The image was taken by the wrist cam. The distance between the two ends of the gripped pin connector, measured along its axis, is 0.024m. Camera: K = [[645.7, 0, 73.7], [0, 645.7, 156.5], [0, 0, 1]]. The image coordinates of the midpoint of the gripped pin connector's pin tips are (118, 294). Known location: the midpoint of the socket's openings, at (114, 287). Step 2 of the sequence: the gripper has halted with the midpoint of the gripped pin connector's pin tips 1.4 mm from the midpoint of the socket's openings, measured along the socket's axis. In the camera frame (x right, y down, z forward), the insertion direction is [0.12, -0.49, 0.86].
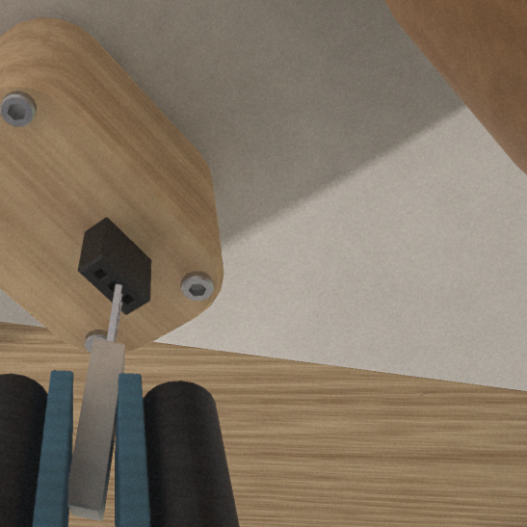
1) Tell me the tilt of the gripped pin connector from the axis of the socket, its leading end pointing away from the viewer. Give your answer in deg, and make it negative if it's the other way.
-25

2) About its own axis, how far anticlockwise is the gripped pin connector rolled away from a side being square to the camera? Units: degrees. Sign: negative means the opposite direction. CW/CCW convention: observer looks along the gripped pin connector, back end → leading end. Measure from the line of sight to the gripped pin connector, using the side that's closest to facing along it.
4

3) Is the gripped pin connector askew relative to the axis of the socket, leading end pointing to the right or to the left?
right

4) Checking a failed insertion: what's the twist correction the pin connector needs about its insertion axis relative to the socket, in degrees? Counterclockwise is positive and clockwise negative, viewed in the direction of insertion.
43°

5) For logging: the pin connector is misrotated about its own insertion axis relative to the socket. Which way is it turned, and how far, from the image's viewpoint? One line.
clockwise 43 degrees

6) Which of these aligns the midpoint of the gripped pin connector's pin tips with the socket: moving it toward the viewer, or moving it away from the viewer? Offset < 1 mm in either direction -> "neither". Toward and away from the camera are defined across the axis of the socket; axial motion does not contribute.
neither

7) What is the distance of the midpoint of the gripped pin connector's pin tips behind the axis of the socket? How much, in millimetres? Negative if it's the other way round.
0

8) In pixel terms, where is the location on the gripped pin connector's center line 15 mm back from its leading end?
(98, 422)

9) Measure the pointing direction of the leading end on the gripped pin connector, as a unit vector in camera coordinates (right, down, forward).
[0.18, -0.81, 0.56]

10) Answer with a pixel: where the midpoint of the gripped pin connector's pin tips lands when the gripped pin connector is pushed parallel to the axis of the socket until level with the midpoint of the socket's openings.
(119, 287)
